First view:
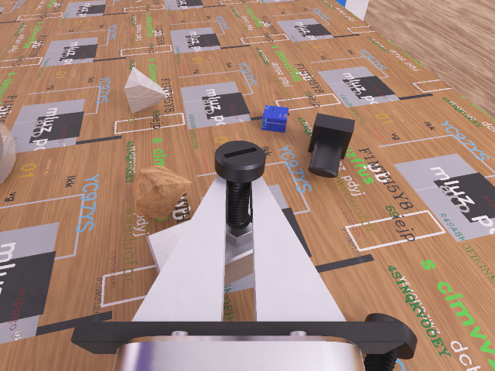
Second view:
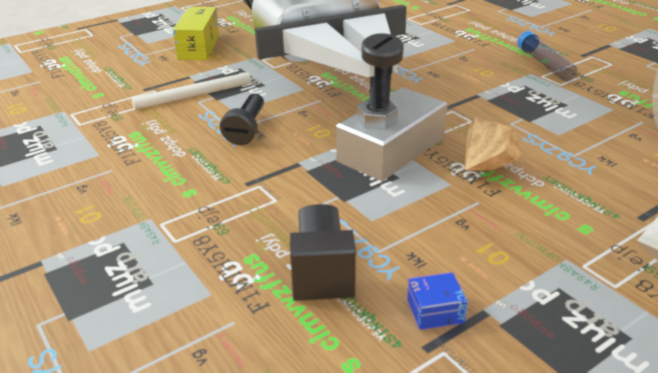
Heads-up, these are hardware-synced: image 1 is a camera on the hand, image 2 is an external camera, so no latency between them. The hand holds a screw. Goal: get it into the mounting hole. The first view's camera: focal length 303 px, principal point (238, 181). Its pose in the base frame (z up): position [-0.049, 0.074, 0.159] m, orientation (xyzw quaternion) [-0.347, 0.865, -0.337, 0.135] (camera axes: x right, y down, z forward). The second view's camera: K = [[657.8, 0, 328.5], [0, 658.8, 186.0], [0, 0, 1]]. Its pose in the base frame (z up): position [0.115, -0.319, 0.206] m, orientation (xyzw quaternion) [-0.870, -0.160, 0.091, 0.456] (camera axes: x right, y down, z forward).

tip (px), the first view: (236, 217)
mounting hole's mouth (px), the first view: (238, 218)
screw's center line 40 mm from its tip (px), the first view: (240, 154)
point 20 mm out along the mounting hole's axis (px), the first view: (237, 194)
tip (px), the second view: (379, 104)
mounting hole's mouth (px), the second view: (377, 106)
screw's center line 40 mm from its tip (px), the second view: (382, 44)
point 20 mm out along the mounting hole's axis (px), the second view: (378, 74)
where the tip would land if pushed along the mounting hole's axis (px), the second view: (378, 106)
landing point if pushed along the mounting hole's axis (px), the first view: (236, 218)

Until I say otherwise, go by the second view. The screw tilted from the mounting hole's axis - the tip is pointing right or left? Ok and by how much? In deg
left, 1°

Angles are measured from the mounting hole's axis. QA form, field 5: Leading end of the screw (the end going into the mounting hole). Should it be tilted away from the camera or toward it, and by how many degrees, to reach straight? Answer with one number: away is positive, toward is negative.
-9°

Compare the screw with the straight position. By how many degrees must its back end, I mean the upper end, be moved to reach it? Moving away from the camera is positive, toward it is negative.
+9°
